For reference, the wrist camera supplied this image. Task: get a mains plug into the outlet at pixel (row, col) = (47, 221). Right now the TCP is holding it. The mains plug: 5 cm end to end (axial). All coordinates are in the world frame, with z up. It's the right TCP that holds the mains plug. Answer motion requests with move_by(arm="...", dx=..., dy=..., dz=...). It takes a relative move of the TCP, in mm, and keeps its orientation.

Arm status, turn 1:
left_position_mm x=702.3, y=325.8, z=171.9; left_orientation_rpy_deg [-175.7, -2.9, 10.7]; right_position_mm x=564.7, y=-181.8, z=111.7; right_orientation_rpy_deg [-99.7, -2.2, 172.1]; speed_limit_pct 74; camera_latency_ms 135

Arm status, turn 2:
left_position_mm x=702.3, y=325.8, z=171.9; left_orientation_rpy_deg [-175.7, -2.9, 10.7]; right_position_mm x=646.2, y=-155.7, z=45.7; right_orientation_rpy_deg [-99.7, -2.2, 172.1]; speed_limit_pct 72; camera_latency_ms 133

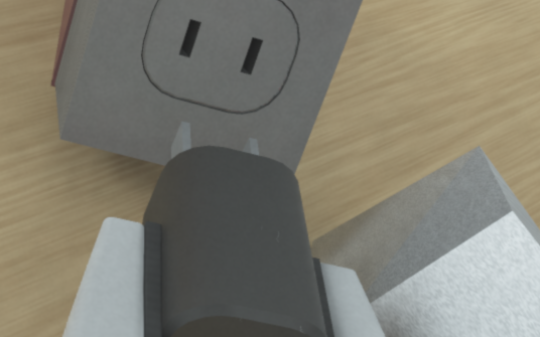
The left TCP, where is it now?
x=702.3, y=325.8, z=171.9
